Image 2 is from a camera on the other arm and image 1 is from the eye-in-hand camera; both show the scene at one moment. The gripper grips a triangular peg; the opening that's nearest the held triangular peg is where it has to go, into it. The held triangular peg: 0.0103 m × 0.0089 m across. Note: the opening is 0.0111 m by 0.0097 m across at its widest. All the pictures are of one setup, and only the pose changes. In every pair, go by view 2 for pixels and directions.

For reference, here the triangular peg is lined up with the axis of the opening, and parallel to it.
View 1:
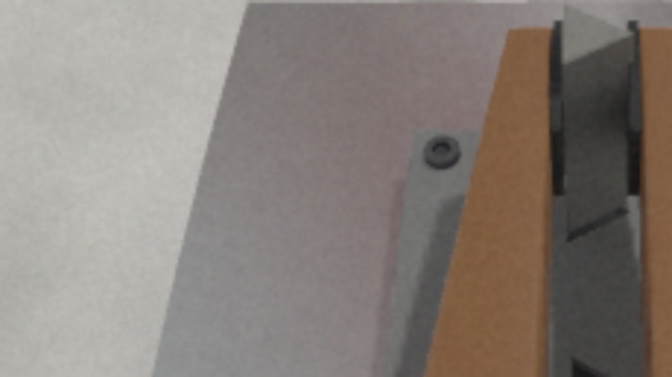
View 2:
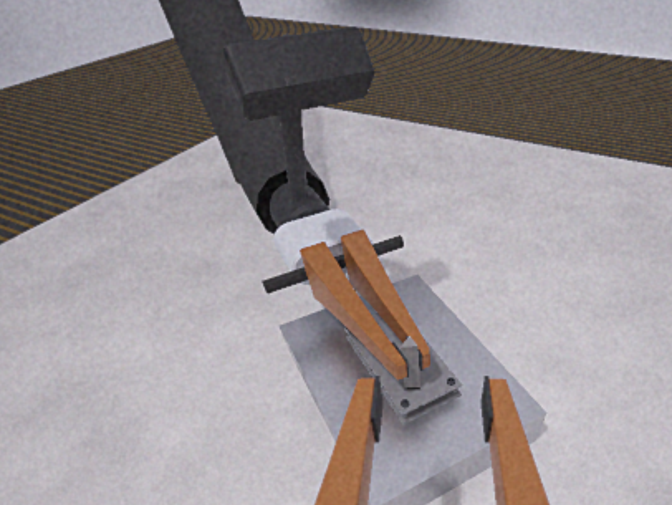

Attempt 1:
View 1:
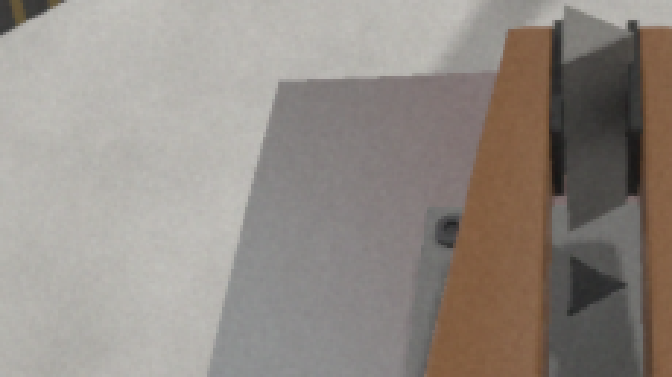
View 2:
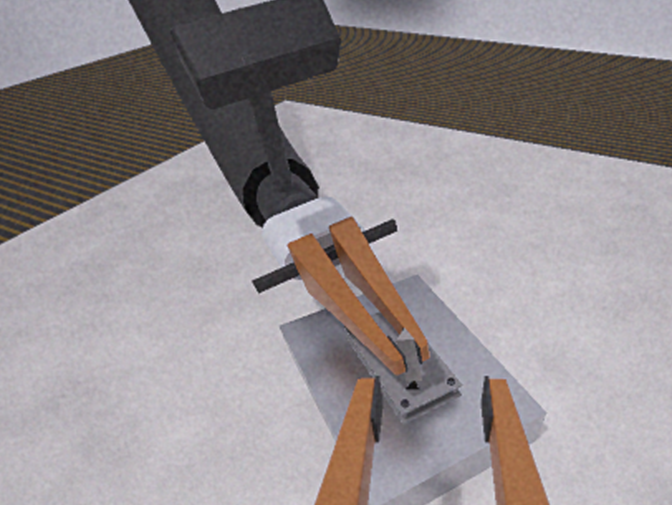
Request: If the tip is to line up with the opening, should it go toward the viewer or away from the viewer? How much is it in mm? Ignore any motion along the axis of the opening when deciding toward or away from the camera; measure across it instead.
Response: 5.7 mm away
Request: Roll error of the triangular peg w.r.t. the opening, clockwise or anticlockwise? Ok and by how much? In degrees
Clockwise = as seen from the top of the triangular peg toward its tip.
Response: 1° anticlockwise
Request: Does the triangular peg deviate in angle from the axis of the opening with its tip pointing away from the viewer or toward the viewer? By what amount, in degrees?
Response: 2° away
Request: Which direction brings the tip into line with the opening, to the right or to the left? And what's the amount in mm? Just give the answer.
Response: 1.3 mm left

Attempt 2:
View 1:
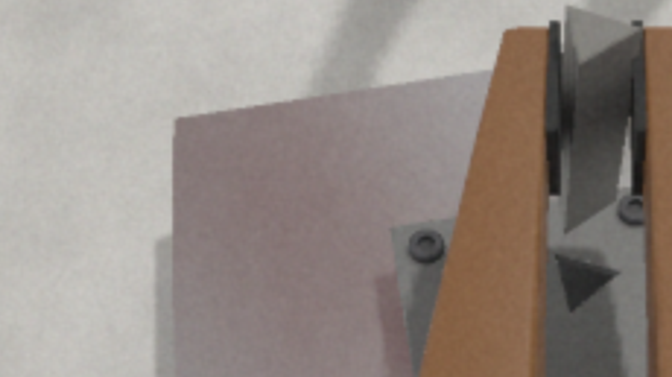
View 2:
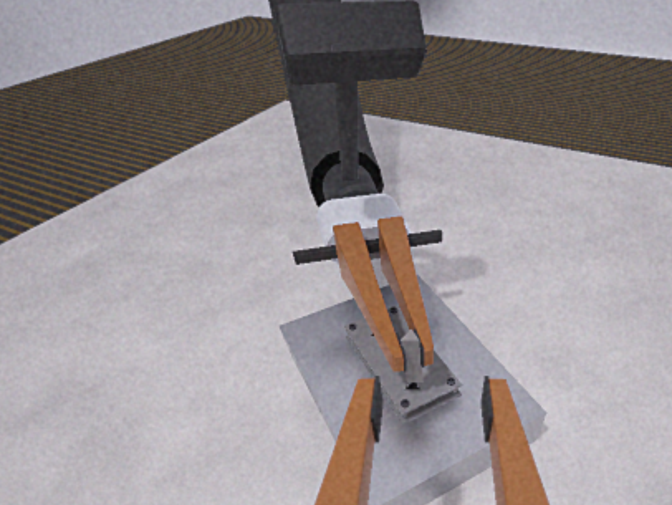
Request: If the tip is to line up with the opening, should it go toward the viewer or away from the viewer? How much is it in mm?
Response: 5.1 mm away
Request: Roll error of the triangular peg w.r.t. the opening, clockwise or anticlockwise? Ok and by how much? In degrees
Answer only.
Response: 4° clockwise
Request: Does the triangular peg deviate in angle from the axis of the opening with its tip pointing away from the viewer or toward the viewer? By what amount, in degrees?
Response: 1° away
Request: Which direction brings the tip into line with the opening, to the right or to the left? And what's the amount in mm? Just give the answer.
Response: 2.2 mm left

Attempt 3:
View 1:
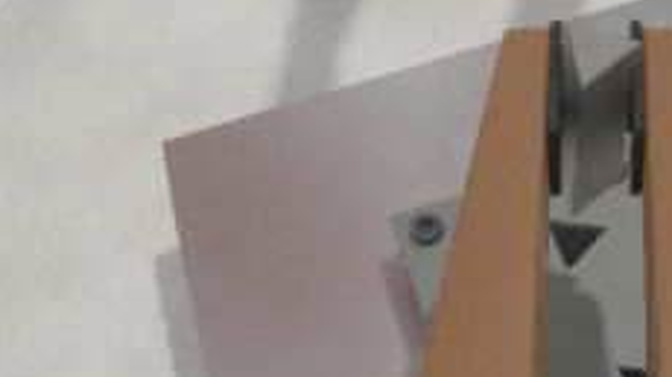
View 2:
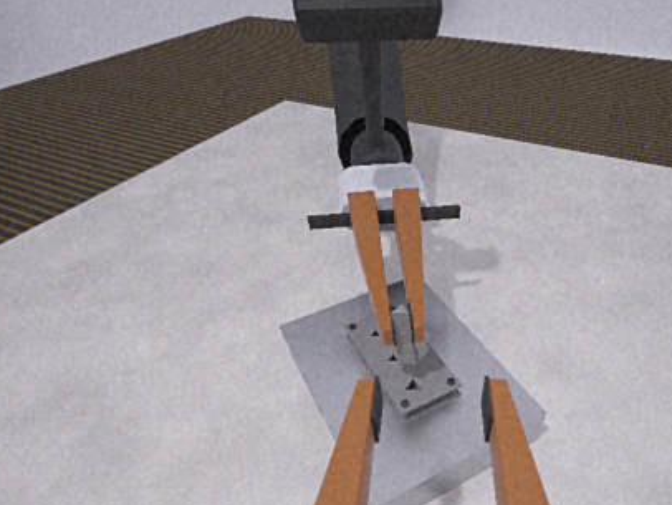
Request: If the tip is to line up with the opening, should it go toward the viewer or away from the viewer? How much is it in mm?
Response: 2.8 mm toward
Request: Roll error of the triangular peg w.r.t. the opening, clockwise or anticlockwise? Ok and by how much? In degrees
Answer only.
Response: 9° clockwise
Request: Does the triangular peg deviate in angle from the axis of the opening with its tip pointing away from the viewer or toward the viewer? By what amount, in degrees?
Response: 6° toward
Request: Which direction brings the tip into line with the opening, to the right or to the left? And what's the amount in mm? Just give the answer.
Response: 1.6 mm right
